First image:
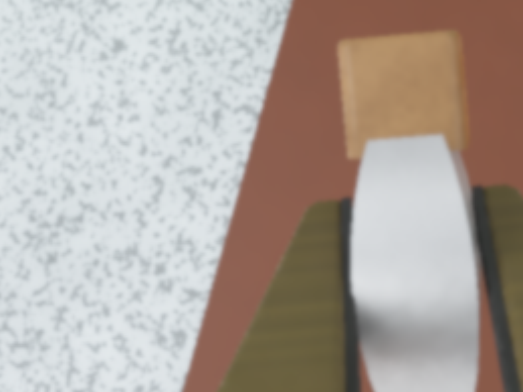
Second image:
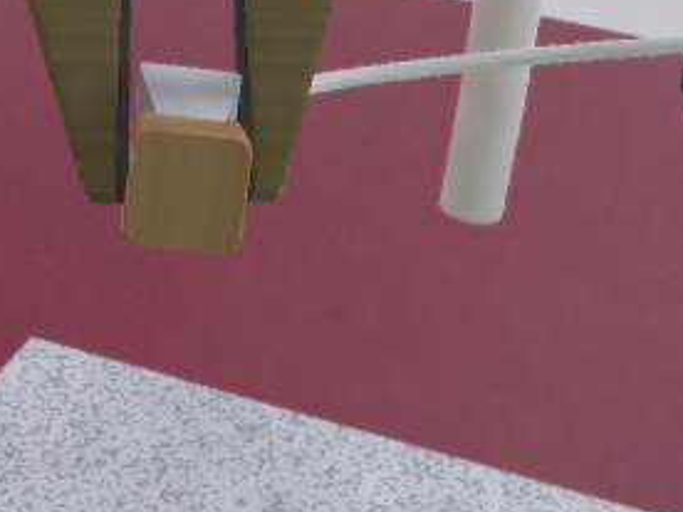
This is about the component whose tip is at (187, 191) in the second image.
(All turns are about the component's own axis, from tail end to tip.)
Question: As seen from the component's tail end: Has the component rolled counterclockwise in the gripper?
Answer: Yes
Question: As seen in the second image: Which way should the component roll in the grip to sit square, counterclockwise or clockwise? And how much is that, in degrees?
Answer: Counterclockwise, 6 degrees
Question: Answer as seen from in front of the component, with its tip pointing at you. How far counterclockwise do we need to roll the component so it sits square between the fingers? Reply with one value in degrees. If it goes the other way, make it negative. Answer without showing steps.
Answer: 6
